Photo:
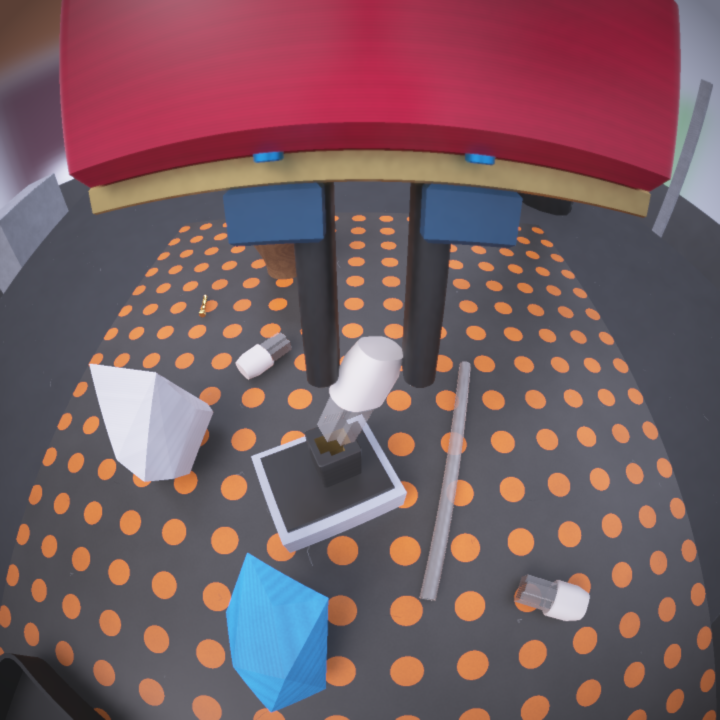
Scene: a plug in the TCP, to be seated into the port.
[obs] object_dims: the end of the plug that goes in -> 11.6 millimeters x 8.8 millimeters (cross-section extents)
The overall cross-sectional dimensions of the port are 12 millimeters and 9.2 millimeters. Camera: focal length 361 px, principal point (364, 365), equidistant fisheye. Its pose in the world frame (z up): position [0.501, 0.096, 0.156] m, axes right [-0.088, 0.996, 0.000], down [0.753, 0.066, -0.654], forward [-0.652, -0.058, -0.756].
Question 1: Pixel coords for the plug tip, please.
(338, 430)
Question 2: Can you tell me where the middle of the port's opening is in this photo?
(332, 440)
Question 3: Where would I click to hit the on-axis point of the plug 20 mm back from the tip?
(363, 383)
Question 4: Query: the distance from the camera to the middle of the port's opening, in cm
13.5 cm
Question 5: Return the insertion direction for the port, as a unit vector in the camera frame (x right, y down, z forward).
[0.00, 0.65, 0.76]
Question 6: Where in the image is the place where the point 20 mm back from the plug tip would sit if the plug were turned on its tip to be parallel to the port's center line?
(333, 390)
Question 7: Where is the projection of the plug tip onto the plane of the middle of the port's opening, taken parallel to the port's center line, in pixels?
(342, 463)
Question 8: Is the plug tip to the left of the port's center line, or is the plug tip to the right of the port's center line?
Right
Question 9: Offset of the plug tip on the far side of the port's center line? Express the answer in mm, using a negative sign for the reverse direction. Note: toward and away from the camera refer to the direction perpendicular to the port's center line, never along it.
-10
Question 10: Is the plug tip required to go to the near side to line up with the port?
No
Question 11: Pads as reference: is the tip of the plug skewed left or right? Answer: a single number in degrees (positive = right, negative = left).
-22
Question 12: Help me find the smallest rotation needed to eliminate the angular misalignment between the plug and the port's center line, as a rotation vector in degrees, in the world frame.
[21, 13, 0]
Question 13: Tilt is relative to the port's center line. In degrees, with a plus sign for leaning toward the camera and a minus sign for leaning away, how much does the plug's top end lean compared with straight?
-8°
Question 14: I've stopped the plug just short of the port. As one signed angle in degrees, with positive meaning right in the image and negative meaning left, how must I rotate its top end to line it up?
-24°
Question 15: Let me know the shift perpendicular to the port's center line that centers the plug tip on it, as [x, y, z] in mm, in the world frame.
[-9.0, -4.8, 0.0]
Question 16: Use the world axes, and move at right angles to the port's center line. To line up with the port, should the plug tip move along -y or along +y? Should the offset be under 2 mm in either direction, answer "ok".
-y
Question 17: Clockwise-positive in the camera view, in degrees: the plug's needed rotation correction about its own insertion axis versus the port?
5°
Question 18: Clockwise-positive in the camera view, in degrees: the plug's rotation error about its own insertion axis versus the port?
-5°
